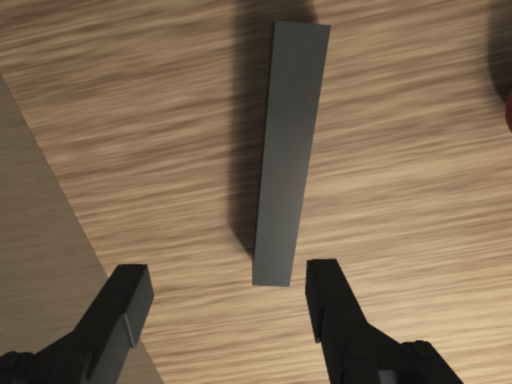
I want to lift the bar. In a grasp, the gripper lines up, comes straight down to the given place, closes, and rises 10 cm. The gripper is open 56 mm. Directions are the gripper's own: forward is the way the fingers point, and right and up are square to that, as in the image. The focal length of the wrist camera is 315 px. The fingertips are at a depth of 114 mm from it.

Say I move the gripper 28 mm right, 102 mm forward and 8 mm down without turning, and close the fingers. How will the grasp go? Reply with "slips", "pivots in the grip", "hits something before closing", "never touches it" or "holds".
holds

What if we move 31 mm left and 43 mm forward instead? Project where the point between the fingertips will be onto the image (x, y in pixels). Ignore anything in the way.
(170, 218)

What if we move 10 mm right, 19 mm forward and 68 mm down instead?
(258, 354)

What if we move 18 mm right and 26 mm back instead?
(285, 338)

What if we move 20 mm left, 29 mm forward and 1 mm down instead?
(186, 237)

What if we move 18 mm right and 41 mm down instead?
(277, 352)

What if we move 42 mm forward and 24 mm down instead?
(236, 256)

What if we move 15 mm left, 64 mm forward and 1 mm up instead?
(208, 196)

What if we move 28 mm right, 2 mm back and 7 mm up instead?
(308, 264)
